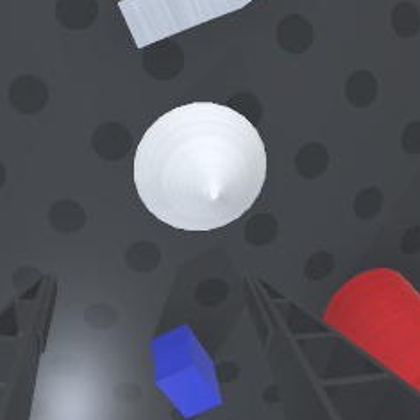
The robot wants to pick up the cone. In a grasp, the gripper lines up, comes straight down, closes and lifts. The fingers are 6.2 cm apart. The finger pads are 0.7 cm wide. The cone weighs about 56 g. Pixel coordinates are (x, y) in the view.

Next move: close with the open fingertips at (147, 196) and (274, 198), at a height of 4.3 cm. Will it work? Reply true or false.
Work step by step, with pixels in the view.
Way in: clear.
Between the pads: nothing. They close 0.4 cm short of it.
Answer: false
